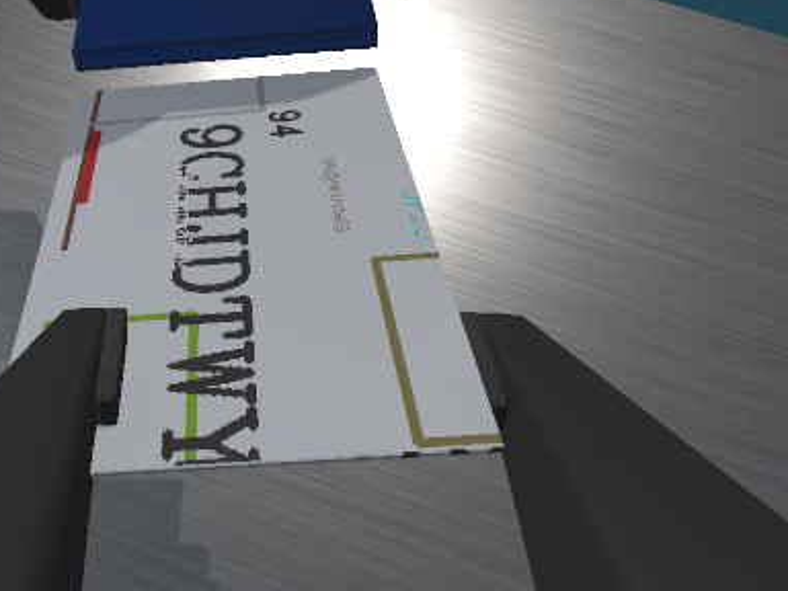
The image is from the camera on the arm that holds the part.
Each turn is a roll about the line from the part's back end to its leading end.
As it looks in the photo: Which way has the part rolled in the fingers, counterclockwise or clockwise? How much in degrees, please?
6.2° counterclockwise

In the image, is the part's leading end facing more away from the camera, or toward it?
Away

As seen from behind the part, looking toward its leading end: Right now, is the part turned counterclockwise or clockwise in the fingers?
Counterclockwise

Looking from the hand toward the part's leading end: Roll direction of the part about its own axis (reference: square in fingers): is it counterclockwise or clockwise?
Counterclockwise
